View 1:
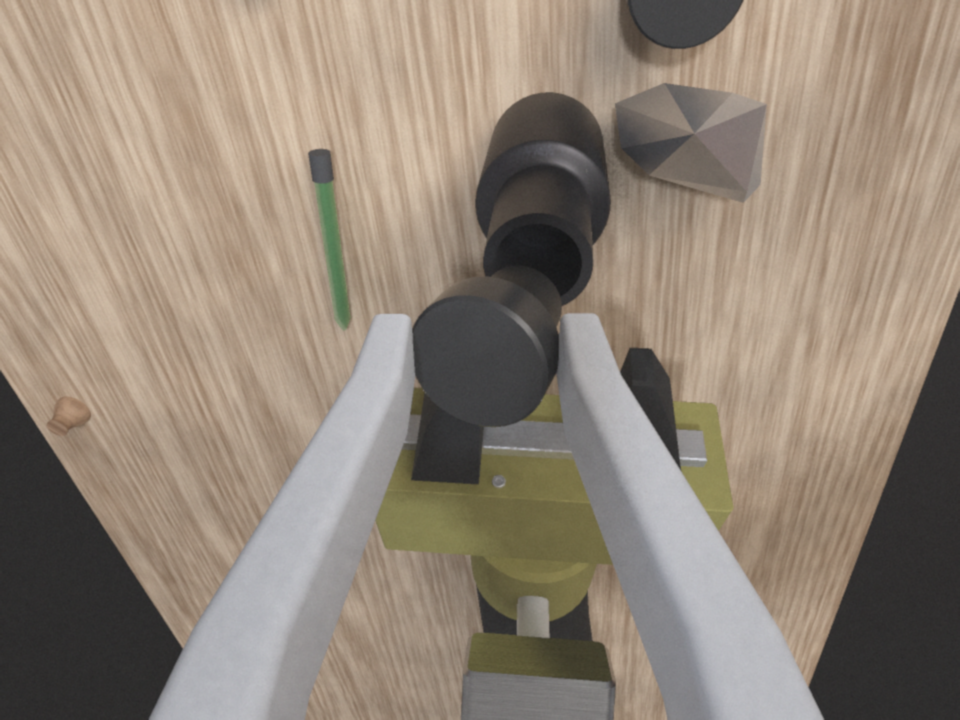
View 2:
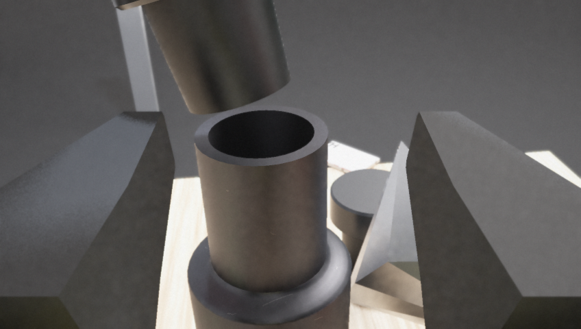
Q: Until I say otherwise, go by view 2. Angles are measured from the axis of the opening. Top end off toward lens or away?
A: away
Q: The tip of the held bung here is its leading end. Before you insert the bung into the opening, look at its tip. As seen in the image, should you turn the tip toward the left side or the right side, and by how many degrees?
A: The left side, 14 degrees
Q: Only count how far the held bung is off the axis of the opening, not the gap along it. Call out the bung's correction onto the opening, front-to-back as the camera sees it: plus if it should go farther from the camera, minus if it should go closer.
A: +6 mm
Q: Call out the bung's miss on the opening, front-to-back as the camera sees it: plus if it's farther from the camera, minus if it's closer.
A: -6 mm
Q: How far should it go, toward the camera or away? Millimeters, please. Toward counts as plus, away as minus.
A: -6 mm
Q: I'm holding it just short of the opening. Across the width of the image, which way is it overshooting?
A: To the left.
